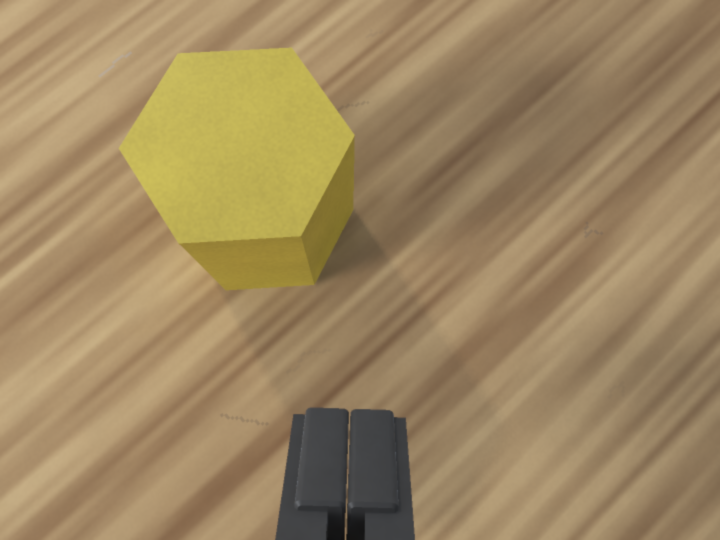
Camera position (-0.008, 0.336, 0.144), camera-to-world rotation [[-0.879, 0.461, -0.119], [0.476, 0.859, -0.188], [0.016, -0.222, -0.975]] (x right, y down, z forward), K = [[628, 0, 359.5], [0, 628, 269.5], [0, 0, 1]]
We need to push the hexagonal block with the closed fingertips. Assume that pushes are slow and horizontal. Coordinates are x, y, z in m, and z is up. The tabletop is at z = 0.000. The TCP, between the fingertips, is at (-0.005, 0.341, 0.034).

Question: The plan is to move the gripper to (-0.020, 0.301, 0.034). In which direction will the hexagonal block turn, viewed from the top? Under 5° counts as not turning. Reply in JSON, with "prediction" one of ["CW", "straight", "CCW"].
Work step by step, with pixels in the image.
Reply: The push goes from (348, 451) to (317, 210).
In the image, it goes mostly up.
The center of mass is at (254, 183). Projected to the push's height, it's at (244, 158).
The push's line passes right of the center of mass.
Pushing up, right of the center of mass, turns it counterclockwise.
Answer: {"prediction": "CCW"}

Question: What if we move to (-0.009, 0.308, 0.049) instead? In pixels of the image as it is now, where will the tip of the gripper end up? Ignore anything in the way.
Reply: (273, 249)

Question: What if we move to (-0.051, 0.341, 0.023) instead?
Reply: (558, 330)
